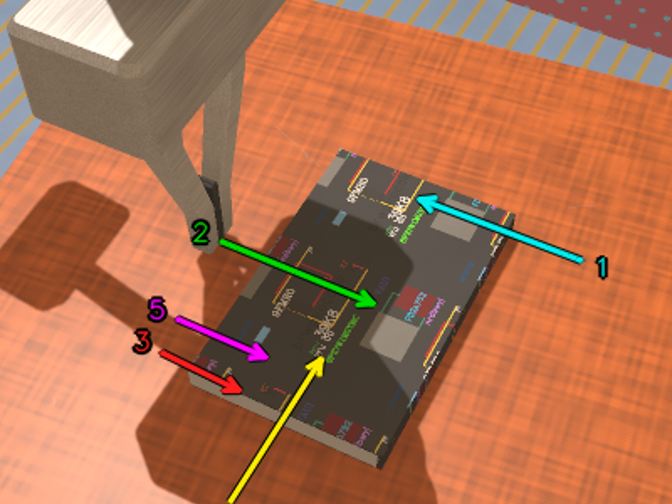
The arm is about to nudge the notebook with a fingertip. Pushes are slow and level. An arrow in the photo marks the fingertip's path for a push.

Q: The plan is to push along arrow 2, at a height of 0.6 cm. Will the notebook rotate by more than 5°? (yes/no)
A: no
